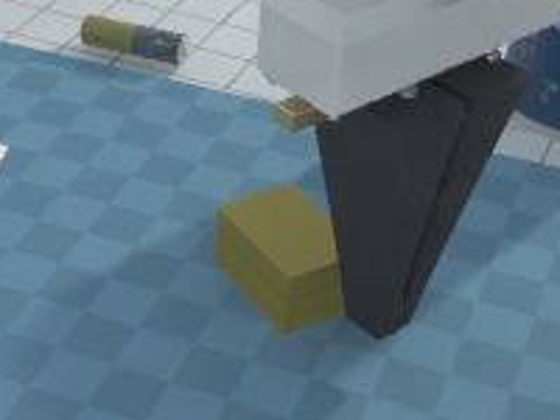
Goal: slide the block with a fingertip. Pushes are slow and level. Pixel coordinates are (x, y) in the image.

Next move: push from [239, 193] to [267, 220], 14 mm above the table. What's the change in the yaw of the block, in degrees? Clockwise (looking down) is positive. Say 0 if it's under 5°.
0
